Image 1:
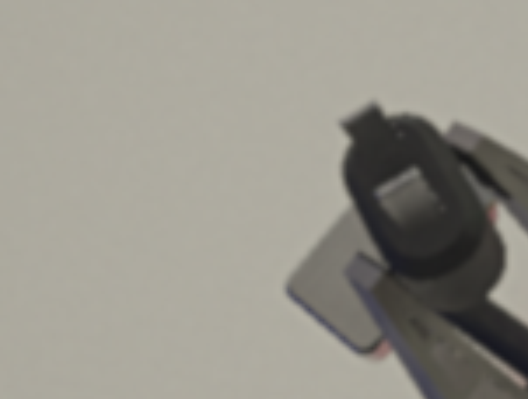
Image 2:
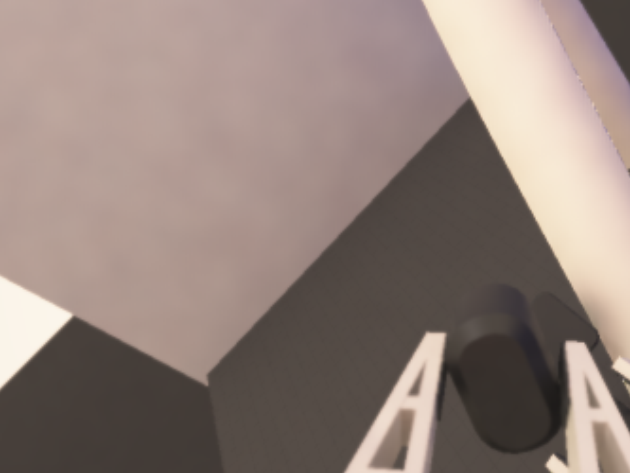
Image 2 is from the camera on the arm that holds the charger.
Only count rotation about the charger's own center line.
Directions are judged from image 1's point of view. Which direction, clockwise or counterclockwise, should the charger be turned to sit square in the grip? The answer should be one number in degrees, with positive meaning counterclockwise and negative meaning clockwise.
25
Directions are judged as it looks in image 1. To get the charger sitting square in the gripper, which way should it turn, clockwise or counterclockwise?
counterclockwise
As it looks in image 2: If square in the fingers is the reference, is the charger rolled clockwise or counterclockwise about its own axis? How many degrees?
counterclockwise, 25°
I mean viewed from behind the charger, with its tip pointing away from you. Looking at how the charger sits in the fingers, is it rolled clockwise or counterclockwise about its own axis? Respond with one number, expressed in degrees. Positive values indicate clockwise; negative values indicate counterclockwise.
-25
